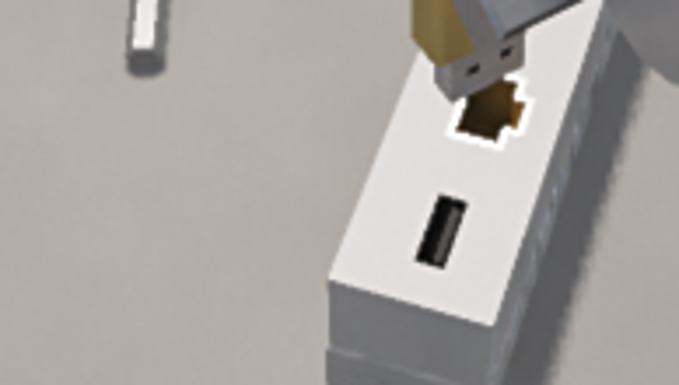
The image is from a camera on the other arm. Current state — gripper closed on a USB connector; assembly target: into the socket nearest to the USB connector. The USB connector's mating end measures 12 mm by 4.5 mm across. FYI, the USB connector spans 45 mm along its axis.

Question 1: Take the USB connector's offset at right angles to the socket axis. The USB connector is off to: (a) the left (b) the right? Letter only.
b
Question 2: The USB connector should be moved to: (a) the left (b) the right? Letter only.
a
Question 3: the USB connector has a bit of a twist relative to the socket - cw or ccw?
cw
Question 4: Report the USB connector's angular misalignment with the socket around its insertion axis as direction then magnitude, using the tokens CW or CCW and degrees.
CW 39.8
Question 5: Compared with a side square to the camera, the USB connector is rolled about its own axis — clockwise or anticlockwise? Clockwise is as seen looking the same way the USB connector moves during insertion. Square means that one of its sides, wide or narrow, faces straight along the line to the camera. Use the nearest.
anticlockwise
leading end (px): (479, 75)
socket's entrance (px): (441, 231)
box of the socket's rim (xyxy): [413, 193, 469, 270]
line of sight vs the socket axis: 30.9°
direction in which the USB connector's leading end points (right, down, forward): [-0.05, 0.69, 0.72]
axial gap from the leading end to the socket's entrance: 43 mm
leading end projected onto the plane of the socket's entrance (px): (468, 240)
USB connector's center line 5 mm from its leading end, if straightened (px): (480, 53)
